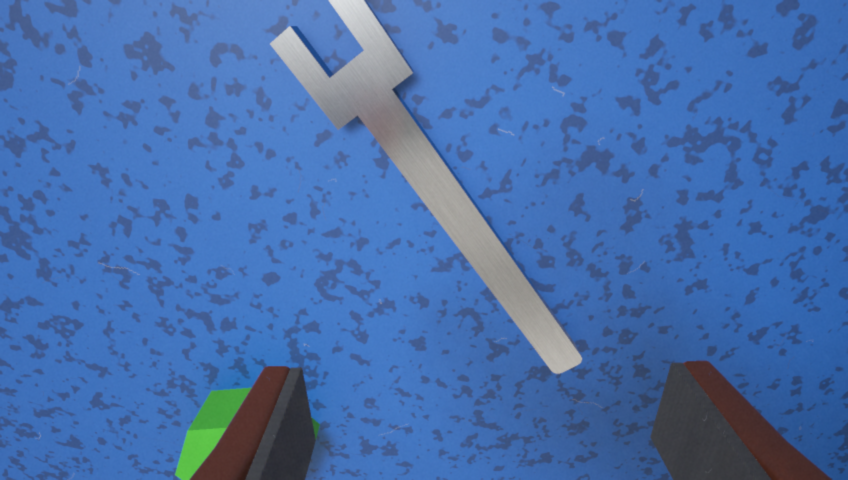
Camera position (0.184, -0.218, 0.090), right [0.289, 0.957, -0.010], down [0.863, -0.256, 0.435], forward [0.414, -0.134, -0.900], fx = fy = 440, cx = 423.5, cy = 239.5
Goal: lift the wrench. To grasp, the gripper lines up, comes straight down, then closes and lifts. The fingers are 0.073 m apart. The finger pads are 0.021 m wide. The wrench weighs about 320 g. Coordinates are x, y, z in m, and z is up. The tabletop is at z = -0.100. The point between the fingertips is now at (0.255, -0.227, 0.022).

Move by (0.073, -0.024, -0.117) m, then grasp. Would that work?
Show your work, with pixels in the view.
Open fingertips: (376, 340) and (515, 338)
Their height above the table: 0.005 m
Way in: a finger hits the wrench at (522, 328).
Answer: No.
